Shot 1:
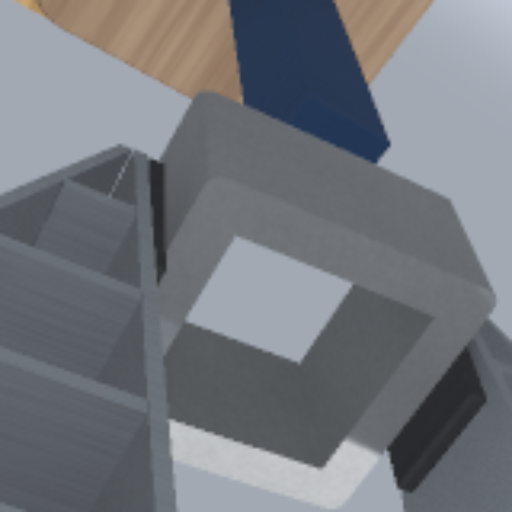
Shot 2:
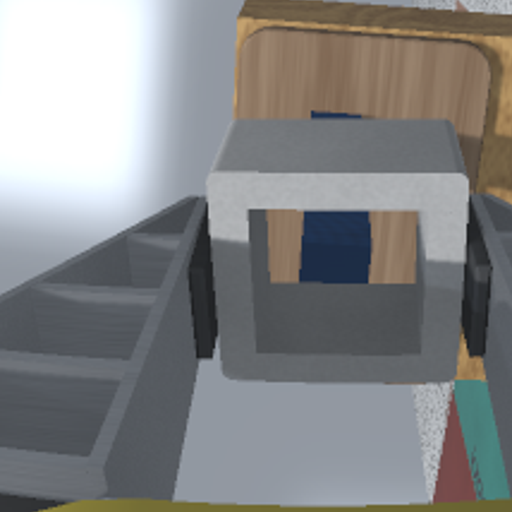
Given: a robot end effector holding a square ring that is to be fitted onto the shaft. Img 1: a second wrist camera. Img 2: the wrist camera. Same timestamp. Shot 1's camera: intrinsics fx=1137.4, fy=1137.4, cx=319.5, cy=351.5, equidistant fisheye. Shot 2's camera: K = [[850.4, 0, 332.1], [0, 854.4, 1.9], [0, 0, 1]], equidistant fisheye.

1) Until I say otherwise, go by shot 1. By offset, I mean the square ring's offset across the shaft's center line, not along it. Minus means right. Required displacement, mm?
-9 mm
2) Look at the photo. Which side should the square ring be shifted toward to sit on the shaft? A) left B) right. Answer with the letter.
B
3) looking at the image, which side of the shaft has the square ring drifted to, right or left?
left
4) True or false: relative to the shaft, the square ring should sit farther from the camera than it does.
False
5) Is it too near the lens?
No
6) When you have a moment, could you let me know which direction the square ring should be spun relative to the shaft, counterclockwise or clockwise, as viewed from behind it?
Clockwise
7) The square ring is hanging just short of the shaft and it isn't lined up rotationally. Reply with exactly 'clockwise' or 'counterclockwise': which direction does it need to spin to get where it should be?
clockwise
